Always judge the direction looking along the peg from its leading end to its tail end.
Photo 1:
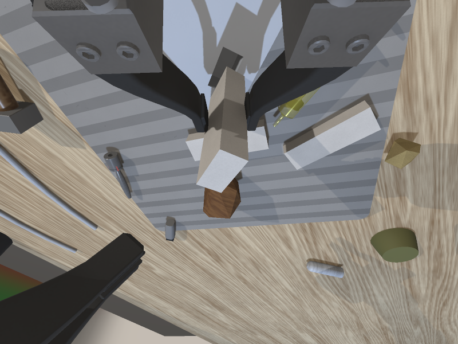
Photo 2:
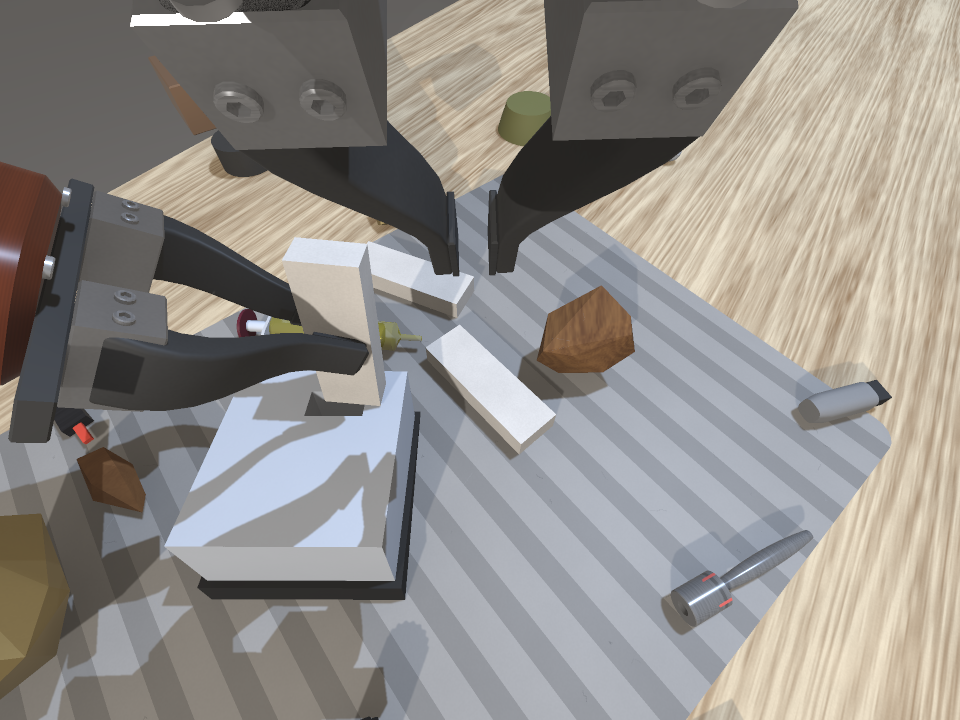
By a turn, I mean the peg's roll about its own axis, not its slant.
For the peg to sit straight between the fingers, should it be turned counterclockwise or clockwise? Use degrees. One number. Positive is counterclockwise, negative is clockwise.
-29

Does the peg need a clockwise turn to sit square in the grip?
yes
